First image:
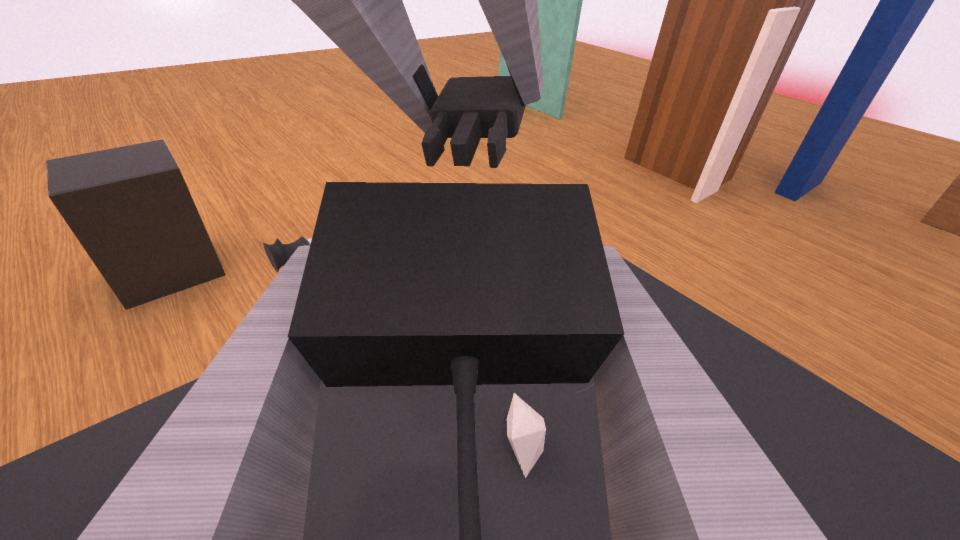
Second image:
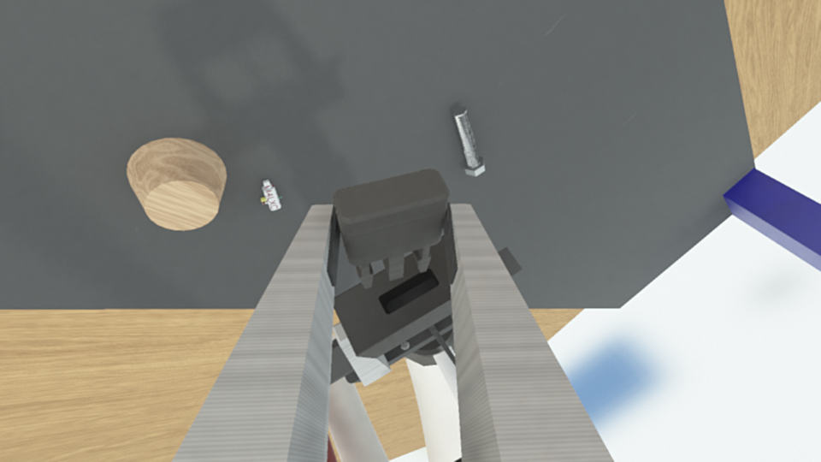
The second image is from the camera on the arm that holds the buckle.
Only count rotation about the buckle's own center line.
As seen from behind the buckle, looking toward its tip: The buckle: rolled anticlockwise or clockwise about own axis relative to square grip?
Anticlockwise
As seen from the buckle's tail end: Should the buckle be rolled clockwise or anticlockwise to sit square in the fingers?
Clockwise
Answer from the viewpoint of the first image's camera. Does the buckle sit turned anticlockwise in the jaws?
No
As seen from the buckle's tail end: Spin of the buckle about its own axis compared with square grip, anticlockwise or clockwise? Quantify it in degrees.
Anticlockwise, 17 degrees
